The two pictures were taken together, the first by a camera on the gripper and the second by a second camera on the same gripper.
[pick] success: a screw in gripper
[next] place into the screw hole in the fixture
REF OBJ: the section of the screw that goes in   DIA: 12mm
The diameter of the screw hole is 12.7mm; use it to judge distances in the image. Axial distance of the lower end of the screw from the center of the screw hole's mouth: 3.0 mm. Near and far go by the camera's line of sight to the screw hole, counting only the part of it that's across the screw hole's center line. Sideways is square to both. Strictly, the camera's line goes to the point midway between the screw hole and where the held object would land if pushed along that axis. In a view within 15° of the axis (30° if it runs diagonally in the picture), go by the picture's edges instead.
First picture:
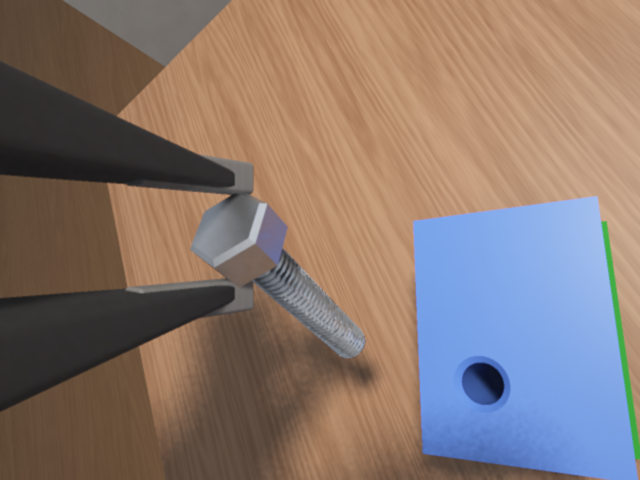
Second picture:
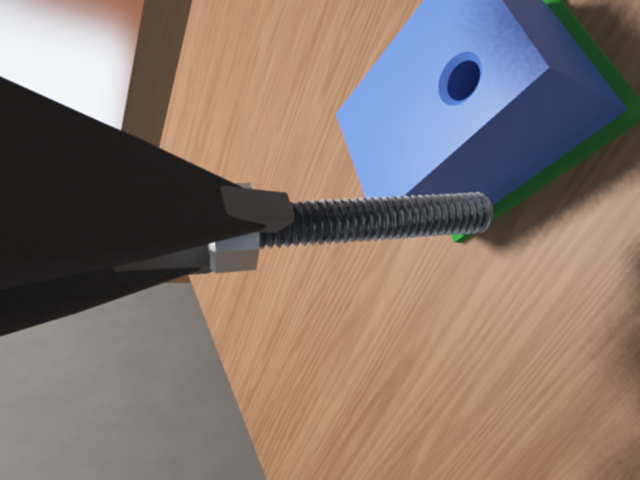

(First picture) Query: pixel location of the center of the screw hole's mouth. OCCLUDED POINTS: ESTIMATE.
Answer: (481, 383)

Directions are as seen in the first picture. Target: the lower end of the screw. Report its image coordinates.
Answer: (350, 343)

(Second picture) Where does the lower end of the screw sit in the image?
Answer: (480, 212)

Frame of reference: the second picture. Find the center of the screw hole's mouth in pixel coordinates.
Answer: (459, 78)

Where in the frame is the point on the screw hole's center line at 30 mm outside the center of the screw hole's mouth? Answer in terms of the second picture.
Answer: (389, 50)

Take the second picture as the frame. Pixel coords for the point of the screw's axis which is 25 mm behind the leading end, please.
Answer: (401, 217)

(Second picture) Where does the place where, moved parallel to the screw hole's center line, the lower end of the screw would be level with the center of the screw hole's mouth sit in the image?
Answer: (487, 213)

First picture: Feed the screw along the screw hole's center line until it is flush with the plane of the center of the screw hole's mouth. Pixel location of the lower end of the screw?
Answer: (354, 343)

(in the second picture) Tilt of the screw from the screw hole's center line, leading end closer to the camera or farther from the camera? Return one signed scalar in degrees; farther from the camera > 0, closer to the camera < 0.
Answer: -15

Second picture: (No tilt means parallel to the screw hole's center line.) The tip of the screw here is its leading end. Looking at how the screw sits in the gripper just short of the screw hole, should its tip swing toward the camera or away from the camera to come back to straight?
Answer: Its tip should swing 15° away from the camera.

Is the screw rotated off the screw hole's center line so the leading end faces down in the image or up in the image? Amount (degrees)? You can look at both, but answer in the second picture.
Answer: 14° up

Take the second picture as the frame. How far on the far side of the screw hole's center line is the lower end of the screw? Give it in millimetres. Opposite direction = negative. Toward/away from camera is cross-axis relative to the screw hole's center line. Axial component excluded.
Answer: -28

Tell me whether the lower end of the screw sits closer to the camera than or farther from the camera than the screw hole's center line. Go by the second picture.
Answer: Closer

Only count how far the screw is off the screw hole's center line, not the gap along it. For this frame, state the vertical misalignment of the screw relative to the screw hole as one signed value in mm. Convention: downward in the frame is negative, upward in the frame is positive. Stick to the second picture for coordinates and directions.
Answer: -35 mm
